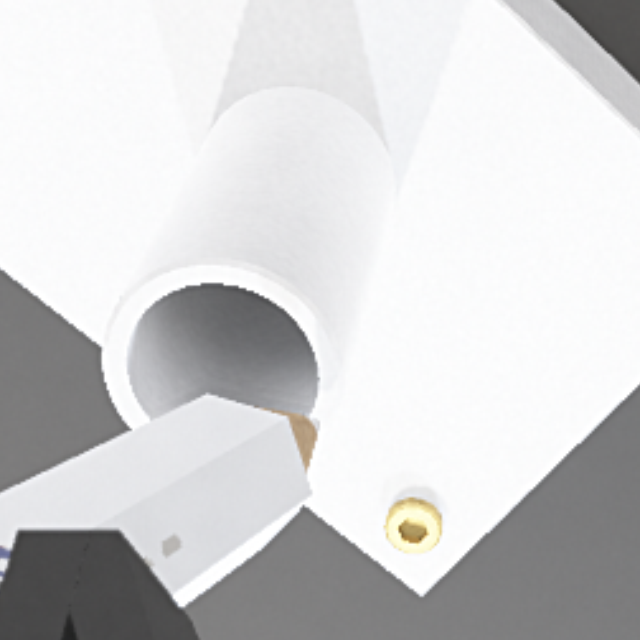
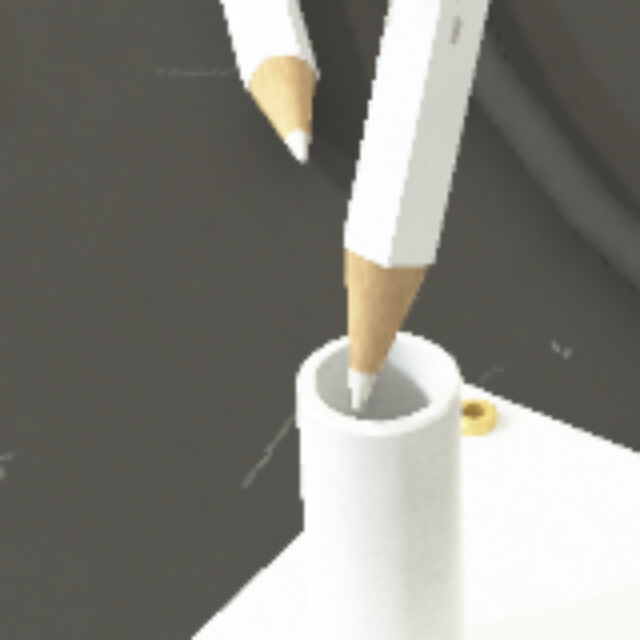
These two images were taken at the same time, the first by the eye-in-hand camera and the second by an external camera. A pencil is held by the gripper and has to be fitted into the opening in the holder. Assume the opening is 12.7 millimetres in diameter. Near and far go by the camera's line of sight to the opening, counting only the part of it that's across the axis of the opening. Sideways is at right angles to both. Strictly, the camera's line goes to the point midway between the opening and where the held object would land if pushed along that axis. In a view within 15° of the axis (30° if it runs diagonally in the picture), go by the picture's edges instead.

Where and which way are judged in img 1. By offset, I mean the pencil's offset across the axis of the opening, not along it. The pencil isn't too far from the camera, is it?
Yes, it is.
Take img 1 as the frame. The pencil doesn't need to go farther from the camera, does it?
No, it doesn't.
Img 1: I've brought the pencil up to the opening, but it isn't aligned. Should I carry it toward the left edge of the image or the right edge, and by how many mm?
The left edge, 7 mm
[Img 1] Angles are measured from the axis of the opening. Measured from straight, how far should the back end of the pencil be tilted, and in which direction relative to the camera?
10°, away from the camera
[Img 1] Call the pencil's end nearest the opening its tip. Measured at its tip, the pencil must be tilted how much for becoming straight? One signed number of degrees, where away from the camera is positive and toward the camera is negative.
-10°
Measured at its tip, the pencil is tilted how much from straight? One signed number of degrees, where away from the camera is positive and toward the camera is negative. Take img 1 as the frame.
+10°
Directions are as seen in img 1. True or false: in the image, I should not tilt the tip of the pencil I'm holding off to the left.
False
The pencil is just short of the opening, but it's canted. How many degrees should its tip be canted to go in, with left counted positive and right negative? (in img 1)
+13°
